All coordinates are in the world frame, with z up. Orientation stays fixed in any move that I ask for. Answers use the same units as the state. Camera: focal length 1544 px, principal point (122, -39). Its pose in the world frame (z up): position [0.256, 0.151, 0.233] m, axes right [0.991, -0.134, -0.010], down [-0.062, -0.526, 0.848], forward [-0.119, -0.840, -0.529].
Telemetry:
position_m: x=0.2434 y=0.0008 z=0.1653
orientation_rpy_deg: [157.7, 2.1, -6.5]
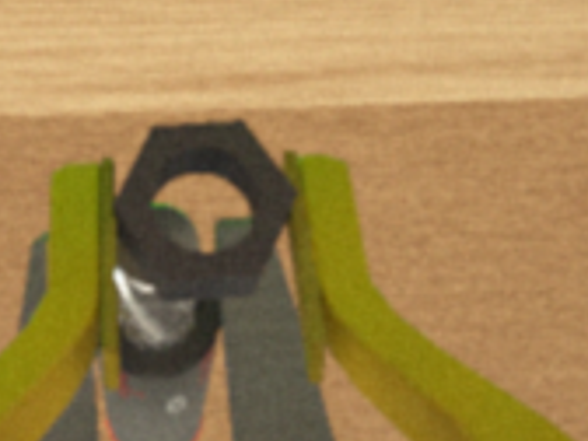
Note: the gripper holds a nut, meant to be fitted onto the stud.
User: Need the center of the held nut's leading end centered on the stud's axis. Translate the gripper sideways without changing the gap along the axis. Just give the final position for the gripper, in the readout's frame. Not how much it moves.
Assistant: x=0.2389 y=0.0012 z=0.1663
